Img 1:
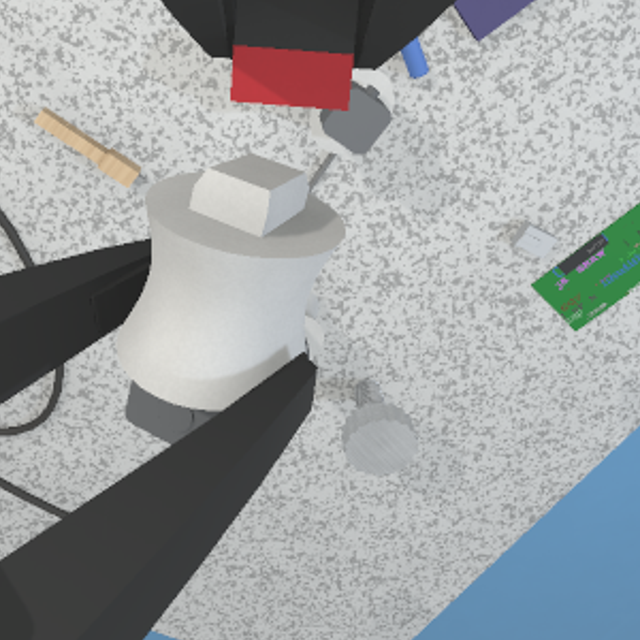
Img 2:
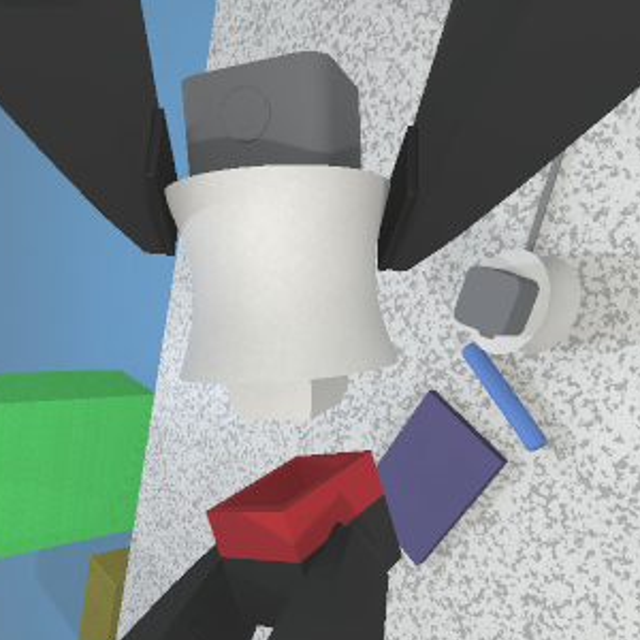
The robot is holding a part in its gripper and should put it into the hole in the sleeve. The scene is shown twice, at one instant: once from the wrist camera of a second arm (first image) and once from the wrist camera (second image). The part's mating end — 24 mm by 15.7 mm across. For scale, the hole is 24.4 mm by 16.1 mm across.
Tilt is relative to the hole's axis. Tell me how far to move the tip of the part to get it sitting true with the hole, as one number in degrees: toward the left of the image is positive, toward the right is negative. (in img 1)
10°

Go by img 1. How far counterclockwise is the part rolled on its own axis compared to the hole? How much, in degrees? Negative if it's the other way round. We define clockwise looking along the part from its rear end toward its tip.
20

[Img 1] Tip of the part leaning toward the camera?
Yes

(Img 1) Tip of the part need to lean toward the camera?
No

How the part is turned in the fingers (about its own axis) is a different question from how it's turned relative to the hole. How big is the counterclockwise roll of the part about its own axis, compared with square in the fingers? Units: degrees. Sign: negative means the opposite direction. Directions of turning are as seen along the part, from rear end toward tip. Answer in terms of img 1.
-22

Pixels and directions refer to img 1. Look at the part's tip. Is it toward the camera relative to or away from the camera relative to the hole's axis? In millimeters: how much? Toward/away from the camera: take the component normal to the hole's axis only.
Away, 1.7 mm

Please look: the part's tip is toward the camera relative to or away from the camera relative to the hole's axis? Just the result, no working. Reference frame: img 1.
Away

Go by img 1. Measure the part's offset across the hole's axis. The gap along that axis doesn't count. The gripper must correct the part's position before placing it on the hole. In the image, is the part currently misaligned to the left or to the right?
To the left

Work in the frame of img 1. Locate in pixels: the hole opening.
(289, 105)

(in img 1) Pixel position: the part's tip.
(259, 170)

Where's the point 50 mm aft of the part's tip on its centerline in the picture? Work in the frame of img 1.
(207, 376)

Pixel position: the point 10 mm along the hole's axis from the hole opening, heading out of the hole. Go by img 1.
(285, 155)

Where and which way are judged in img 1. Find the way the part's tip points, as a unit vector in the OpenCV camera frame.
[0.24, -0.92, -0.30]

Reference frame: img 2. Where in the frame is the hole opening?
(290, 479)

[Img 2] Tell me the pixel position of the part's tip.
(294, 410)

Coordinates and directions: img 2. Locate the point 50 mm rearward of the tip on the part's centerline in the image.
(277, 142)

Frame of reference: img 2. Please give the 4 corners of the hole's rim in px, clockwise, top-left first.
(221, 506), (297, 459), (356, 454), (281, 505)

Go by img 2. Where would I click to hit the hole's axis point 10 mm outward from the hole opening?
(275, 432)

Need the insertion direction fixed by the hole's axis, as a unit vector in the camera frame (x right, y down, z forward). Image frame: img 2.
[0.29, 0.95, 0.12]

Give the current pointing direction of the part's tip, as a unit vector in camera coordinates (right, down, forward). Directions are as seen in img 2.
[0.07, 0.99, 0.12]

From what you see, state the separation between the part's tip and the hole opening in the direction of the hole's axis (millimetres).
13.5 mm

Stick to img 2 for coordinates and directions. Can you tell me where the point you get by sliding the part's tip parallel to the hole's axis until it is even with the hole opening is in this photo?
(314, 475)

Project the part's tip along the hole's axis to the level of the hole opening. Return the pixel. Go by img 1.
(264, 103)

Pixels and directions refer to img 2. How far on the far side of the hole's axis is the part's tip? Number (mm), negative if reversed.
-2.2
